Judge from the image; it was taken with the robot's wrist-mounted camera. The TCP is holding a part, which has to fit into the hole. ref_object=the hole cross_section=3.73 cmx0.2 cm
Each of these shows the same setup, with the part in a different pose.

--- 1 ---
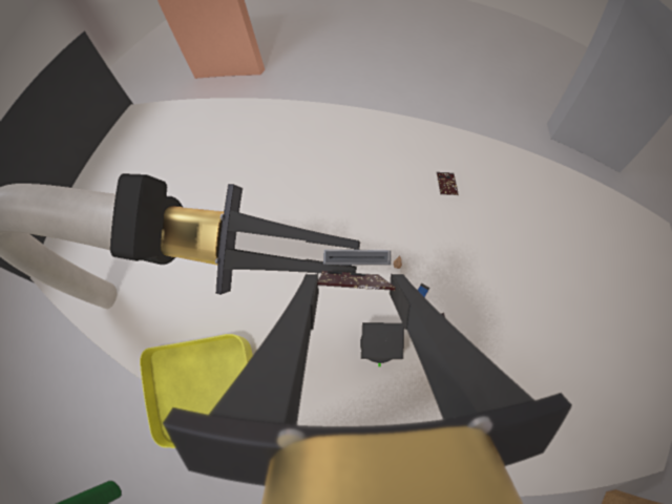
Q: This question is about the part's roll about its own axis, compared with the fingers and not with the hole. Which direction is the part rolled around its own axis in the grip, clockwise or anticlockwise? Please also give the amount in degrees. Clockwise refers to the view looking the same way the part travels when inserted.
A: Clockwise, 4°
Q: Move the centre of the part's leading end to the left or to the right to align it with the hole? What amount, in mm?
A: Right, 4.7 mm
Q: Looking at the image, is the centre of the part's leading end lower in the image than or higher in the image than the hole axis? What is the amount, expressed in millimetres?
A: Lower, 10.2 mm
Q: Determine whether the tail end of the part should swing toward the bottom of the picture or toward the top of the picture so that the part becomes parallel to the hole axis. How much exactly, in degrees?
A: 0°
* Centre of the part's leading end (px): (350, 273)
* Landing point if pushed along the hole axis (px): (350, 273)
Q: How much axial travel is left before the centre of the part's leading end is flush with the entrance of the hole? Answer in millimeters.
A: Unclear when looking along the axis: about 0 to 17 mm. A side view would settle it.

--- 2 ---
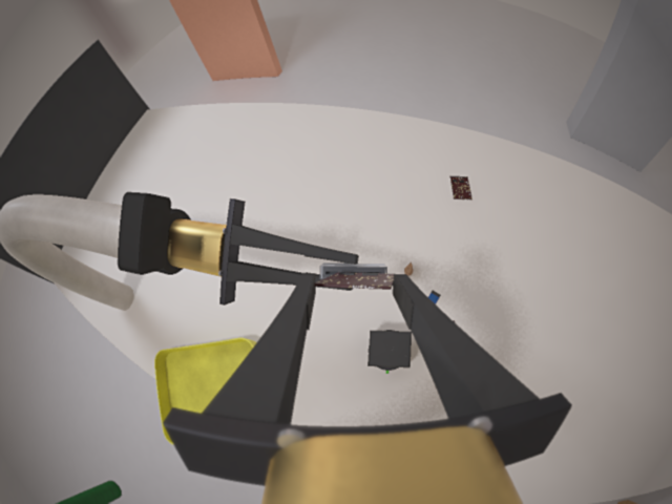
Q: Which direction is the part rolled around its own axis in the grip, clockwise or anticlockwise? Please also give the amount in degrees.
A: 0°
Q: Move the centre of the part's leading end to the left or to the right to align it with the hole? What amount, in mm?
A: Left, 9.0 mm
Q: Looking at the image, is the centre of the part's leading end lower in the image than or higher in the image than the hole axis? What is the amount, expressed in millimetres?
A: Higher, 0.1 mm
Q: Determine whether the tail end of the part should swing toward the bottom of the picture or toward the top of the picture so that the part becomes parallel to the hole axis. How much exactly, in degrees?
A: 0°
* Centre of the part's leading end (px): (367, 273)
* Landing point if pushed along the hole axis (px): (366, 273)
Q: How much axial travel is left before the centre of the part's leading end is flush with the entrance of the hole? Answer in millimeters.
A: Unclear when looking along the axis: about 0 to 18 mm. A side view would settle it.
